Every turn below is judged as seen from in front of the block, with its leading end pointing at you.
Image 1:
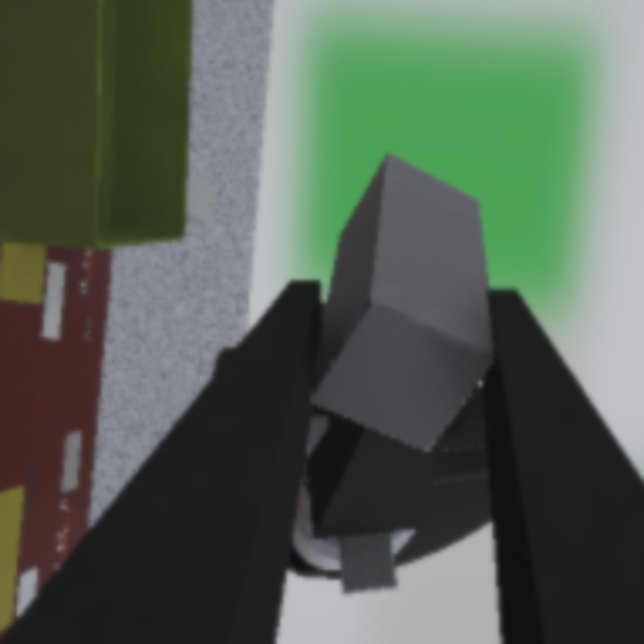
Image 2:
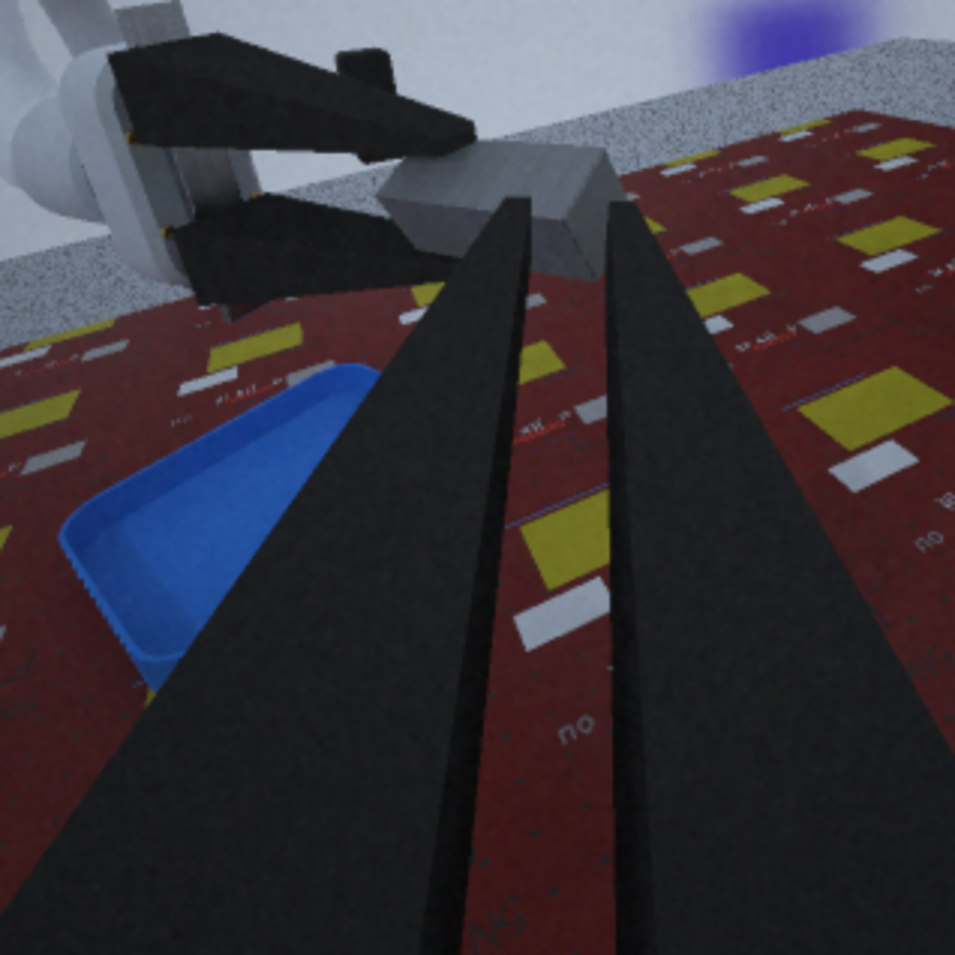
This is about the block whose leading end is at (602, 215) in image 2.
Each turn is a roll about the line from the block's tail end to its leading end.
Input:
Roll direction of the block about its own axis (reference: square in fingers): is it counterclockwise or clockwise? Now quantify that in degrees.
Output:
27° counterclockwise

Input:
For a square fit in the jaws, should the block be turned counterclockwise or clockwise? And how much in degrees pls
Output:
27° clockwise
